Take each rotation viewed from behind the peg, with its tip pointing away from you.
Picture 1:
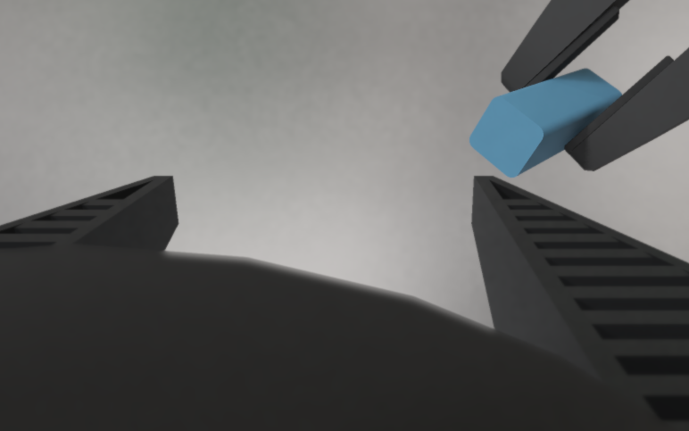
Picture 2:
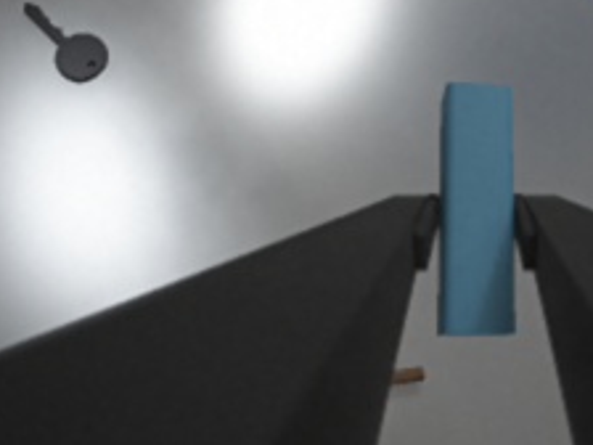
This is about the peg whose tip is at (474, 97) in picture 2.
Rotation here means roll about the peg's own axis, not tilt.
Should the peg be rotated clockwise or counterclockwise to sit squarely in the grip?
Counterclockwise
